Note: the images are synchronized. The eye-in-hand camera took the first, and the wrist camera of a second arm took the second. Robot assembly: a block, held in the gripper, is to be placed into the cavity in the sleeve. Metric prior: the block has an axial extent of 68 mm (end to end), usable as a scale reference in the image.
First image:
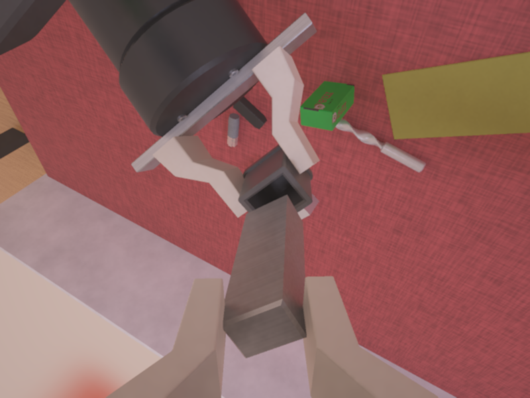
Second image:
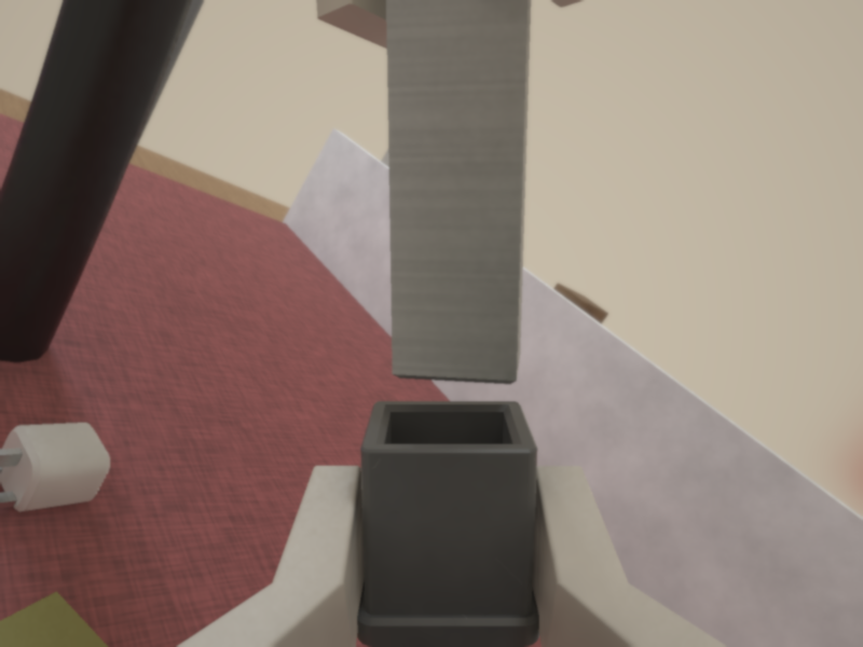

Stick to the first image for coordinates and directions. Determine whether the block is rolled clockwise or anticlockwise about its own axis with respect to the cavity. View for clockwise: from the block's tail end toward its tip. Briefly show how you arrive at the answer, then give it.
Across its tip, its midline runs from [256, 225] to [293, 208]
Matched to the cavity, that would run from [258, 227] to [291, 205]
So it's rolled about 10° clockwise
So: Clockwise

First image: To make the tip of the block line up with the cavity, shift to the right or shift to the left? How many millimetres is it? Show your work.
Tip at [274, 216], cavity at [275, 201]
Gap along the axis ≈ 8.6 mm
Pushed straight in, it lands at [275, 208]
Its miss has a component of 1.4 px to the right
Scale that way ≈ 2.16 px/mm
Offset = 1.4 / 2.16 = 0.6 mm
So: Left, 0.6 mm

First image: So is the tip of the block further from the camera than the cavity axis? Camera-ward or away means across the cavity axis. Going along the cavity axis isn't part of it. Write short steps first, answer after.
The first image: tip at [274, 216], cavity at [275, 201]
The second image: tip at [459, 369], cavity at [447, 422]
Let g be the gap along the axis, d the offset away from the first image's camera, and s the offset to the right in the first image
s ≈ 0.6 mm
In the first image it looks 7.1 mm out along the axis: 0.44 g + 0.9 d = 7.1
In the second image it looks 9.1 mm out along the axis: 0.93 g + 0.28 d + 0.25 s = 9.1
Solving: g = 8.5 mm, d = 3.7 mm
So: Yes

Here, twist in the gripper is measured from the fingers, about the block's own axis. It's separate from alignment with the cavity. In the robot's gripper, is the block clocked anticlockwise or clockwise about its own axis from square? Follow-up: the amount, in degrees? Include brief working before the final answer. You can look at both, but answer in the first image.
Across its tip, its midline runs from [256, 225] to [293, 208]
Square in the fingers, that would run from [254, 216] to [295, 217]
So it's rolled about 29° anticlockwise
So: Anticlockwise, 29°

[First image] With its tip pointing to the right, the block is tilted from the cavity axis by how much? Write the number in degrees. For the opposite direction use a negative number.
0

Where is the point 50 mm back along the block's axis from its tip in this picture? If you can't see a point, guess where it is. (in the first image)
[267, 291]

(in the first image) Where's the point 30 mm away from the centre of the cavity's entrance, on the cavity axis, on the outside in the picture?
[271, 234]

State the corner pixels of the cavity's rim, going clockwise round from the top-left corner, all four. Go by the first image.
[246, 201], [282, 175], [303, 200], [268, 224]

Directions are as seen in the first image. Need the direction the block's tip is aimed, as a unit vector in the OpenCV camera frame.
[0.07, -0.43, 0.90]

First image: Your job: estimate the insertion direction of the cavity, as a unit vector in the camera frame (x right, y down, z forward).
[0.07, -0.43, 0.90]

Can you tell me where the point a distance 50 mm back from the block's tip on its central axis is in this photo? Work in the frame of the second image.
[462, 64]

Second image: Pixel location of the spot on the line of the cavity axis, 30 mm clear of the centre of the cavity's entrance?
[448, 248]

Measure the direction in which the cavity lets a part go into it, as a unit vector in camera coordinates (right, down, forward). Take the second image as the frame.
[0.00, 0.98, 0.21]

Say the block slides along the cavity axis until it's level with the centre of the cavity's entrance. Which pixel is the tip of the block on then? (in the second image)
[459, 416]

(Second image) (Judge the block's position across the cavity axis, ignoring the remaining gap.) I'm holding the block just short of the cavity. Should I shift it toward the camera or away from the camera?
I should shift it toward the camera.

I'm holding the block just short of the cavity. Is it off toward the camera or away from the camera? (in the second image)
It's off away from the camera.
